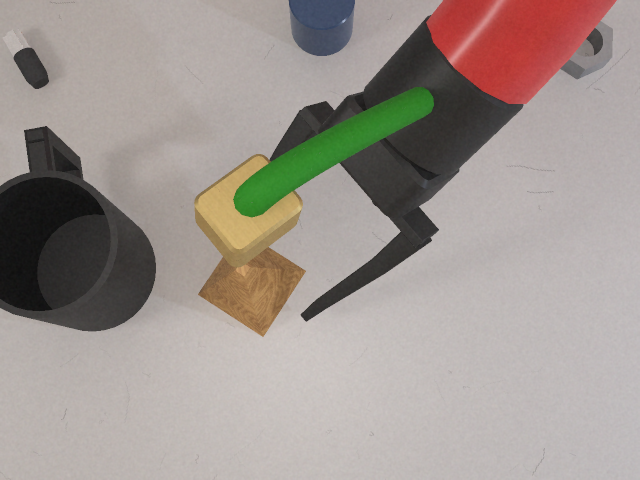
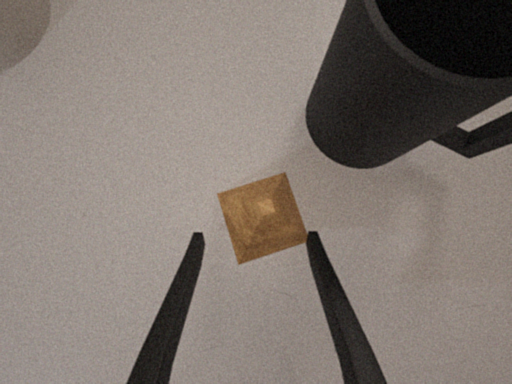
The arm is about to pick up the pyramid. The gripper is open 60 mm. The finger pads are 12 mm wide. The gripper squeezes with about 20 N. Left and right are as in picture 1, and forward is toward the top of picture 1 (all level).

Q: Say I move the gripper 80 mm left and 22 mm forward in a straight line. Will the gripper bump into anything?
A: Yes.
